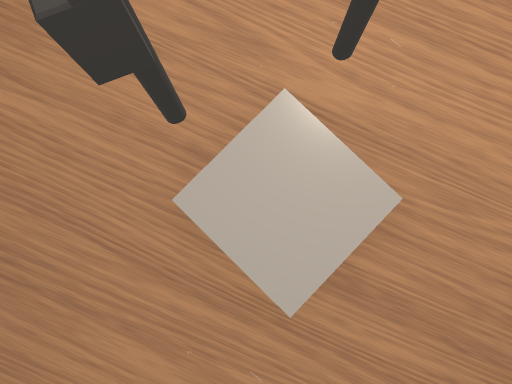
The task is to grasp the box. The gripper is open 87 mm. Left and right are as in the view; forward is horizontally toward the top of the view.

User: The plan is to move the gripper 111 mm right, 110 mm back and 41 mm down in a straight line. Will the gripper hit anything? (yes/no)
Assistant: no
